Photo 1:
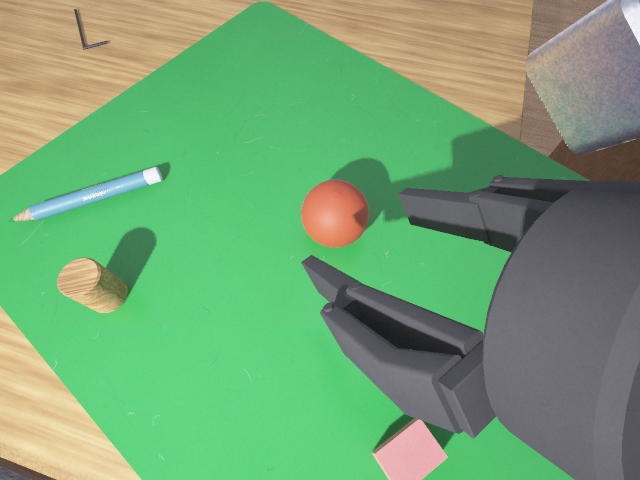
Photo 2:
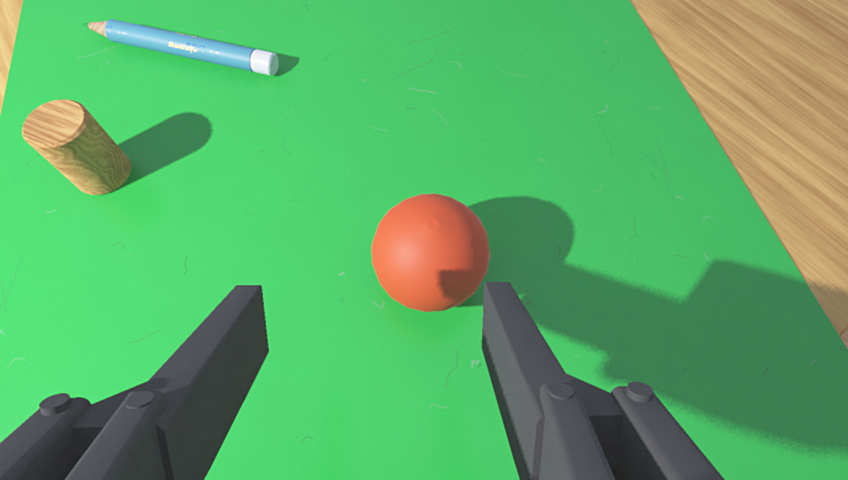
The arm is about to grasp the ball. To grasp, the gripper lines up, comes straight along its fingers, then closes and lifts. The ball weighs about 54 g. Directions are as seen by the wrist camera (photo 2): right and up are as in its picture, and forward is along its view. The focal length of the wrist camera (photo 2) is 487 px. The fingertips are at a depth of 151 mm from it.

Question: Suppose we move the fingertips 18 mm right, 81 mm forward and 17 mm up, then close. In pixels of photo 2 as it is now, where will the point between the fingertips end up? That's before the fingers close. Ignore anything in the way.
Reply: [429, 254]

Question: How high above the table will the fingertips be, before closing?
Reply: 27 mm

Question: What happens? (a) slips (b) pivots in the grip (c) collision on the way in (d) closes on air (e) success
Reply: e

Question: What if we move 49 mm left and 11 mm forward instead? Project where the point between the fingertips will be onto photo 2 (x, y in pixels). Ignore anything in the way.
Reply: [231, 312]

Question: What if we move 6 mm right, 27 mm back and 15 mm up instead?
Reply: [386, 275]

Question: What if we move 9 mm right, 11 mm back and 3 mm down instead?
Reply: [403, 336]

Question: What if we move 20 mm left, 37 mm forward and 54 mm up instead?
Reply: [334, 162]

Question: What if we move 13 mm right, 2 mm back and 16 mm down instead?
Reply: [417, 372]

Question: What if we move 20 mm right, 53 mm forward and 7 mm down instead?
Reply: [436, 315]
